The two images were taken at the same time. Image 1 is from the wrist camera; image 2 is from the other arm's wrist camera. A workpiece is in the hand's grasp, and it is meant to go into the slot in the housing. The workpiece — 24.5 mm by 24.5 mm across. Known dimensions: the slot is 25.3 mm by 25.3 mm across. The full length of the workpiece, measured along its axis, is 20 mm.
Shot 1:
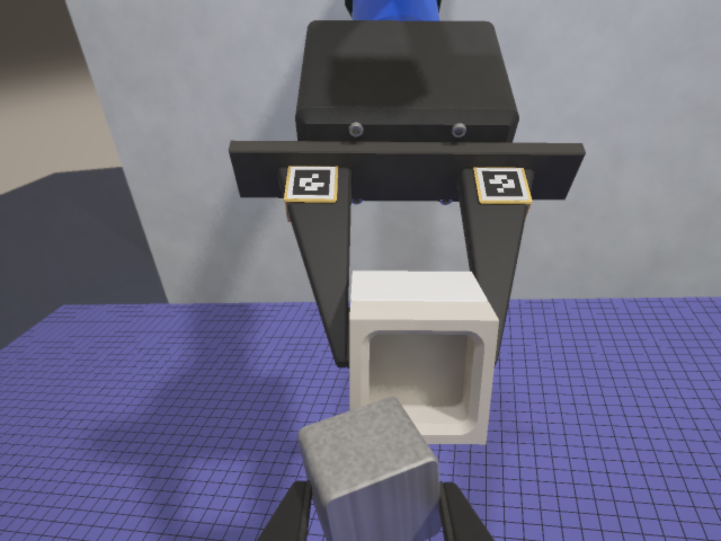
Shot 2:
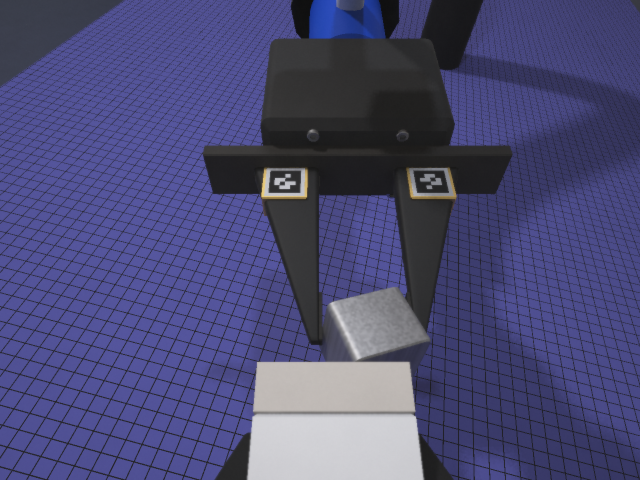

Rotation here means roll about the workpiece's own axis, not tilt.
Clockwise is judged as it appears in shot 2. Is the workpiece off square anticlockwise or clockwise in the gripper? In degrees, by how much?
Clockwise, 7°
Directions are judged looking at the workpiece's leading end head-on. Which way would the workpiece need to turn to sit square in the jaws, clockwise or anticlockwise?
Anticlockwise
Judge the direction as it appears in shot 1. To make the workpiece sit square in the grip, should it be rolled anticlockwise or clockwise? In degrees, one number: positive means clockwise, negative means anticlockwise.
7
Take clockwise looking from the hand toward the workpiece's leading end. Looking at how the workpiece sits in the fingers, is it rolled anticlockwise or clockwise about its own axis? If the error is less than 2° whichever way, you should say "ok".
Anticlockwise
